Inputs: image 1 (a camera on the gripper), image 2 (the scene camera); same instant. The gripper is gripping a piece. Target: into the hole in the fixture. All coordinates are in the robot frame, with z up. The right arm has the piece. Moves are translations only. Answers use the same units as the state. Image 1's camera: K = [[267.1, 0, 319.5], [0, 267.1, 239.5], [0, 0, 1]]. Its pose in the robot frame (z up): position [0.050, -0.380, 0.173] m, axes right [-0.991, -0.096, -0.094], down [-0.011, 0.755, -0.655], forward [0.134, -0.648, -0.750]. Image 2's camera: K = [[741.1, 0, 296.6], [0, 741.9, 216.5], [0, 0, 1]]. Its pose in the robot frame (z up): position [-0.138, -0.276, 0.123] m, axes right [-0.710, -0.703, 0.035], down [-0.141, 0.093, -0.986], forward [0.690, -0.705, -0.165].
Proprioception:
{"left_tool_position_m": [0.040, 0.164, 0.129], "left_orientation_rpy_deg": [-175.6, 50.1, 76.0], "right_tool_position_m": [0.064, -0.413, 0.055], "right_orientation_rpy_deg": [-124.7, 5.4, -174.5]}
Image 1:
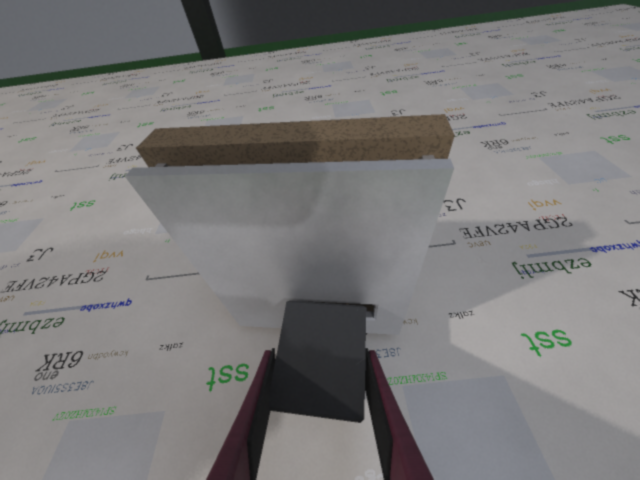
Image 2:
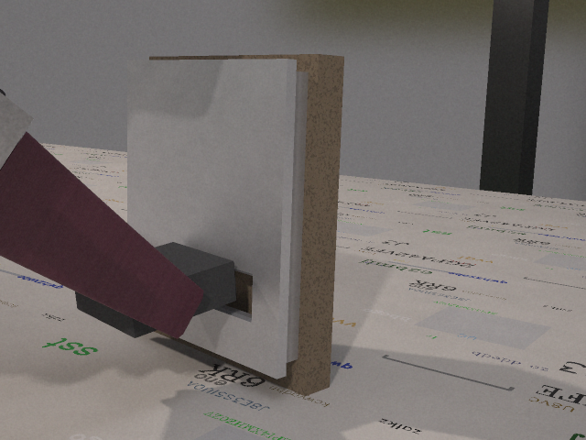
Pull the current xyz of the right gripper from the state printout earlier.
[0.064, -0.413, 0.055]
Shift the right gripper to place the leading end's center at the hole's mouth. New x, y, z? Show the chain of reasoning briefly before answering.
Now at [0.064, -0.413, 0.055]
Move by [-0.004, -0.001, -0.006]
x: 0.064 - 0.004 = 0.060
y: -0.413 - 0.001 = -0.414
z: 0.055 - 0.006 = 0.049
Answer: [0.060, -0.414, 0.049]
